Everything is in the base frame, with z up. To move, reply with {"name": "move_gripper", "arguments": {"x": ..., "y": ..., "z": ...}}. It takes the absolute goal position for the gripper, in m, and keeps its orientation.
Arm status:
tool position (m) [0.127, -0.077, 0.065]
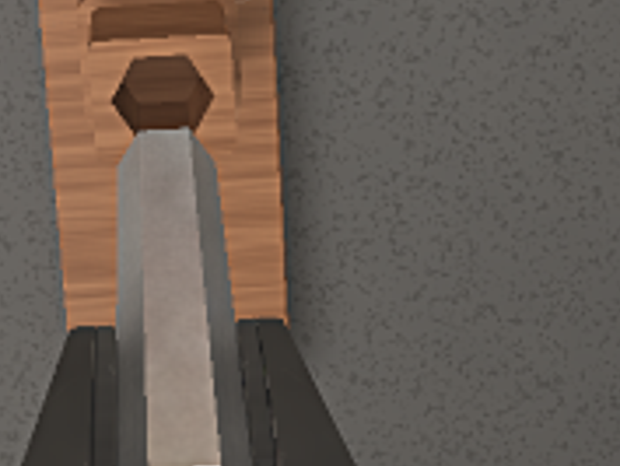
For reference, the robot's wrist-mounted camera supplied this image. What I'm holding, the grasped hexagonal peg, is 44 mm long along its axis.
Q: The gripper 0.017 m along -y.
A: {"name": "move_gripper", "arguments": {"x": 0.127, "y": -0.094, "z": 0.065}}

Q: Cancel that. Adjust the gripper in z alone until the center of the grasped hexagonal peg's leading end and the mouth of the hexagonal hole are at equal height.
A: {"name": "move_gripper", "arguments": {"x": 0.127, "y": -0.077, "z": 0.053}}
